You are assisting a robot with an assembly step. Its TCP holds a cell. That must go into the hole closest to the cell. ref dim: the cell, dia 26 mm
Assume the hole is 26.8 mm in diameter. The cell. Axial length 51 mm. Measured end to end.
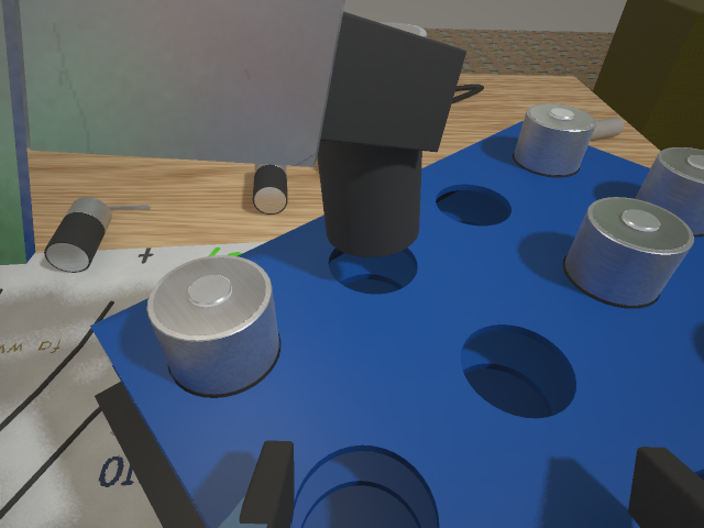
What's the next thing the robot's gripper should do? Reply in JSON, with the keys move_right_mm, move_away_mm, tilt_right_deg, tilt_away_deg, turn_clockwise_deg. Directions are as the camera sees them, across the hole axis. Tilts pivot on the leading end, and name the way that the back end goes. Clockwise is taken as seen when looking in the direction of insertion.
{"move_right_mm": 0.8, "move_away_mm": 0.8, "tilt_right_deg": 5, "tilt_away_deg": -2, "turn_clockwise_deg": 0}
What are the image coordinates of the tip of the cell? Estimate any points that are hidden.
(372,230)
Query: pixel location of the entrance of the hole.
(373,262)
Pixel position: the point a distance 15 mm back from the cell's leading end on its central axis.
(370,182)
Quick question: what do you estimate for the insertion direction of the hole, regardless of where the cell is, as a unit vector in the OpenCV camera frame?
[-0.02, 0.75, 0.66]
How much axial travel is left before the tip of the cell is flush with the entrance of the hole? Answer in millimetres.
12.8 mm
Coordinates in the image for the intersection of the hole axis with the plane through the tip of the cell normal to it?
(375,228)
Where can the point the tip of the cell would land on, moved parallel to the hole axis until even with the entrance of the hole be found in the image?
(370,264)
